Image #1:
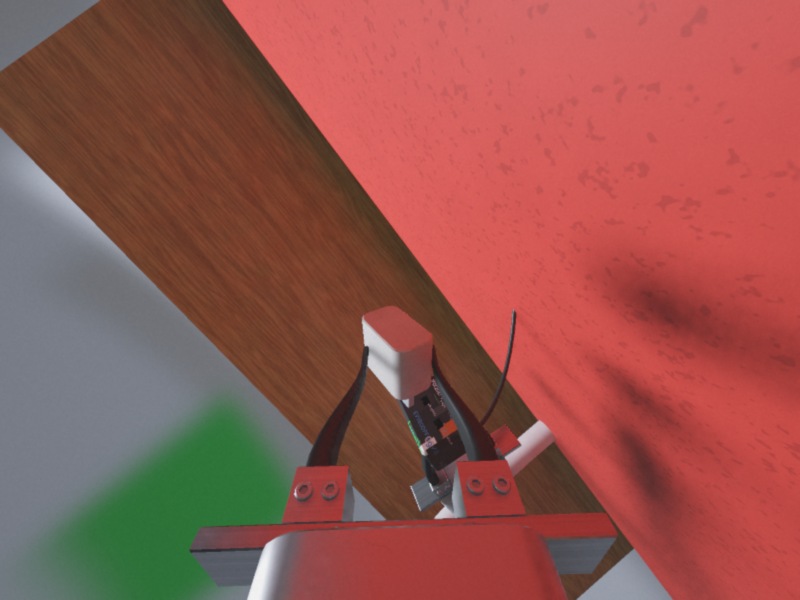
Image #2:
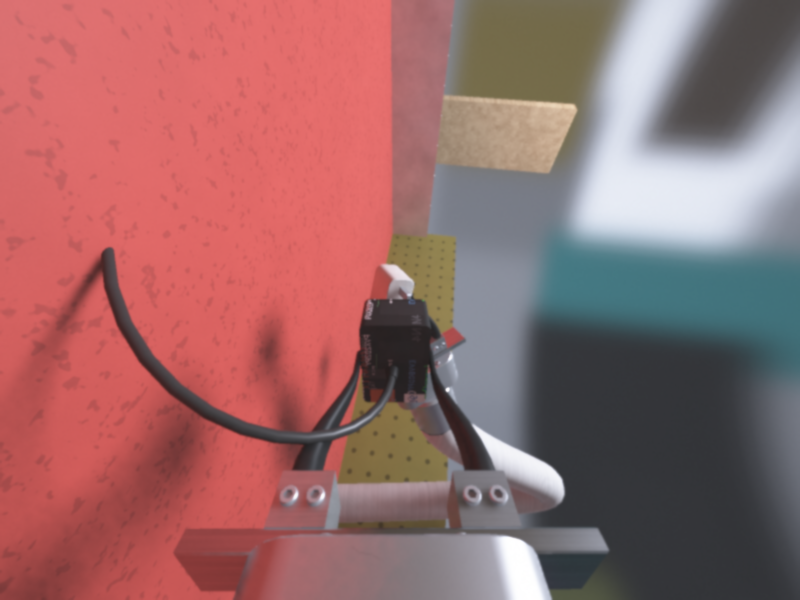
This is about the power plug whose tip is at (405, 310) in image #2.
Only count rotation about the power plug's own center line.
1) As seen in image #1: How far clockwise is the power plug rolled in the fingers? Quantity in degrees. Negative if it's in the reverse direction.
-32
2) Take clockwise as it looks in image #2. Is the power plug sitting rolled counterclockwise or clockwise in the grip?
clockwise
